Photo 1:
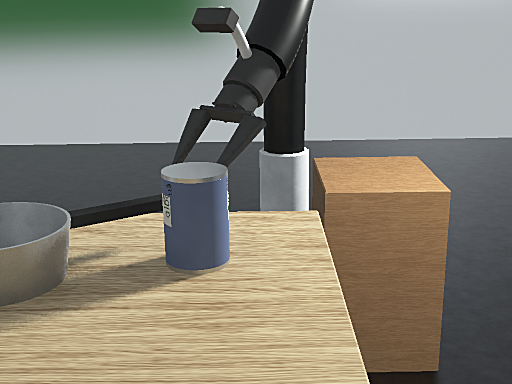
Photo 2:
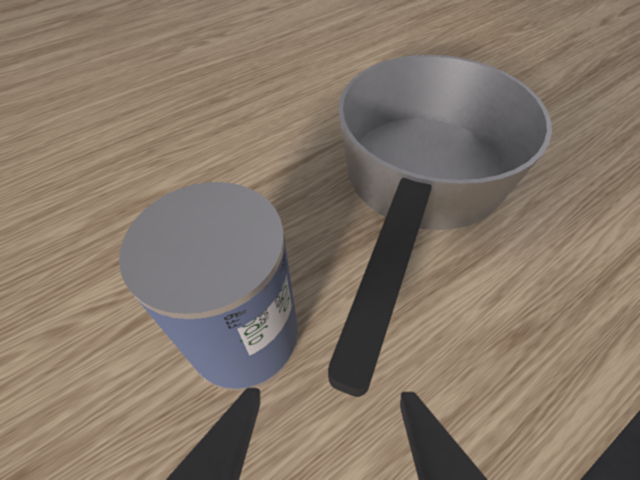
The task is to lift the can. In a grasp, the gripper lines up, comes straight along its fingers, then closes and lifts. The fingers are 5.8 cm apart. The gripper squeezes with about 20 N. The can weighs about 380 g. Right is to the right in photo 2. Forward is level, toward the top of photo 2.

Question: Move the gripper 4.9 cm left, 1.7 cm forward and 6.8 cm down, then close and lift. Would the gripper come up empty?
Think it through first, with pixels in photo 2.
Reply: Open fingertips: [194, 398] and [293, 400]
Their height above the table: 1.6 cm
Way in: clear.
Between the pads: nothing. They close 0.8 cm short of it.
Answer: Yes.

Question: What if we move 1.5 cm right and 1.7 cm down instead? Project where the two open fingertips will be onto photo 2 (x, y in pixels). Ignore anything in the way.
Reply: [299, 406] and [429, 409]

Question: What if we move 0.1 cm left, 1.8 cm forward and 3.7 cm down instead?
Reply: [271, 380] and [382, 383]

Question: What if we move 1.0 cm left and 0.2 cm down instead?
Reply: [238, 398] and [376, 401]
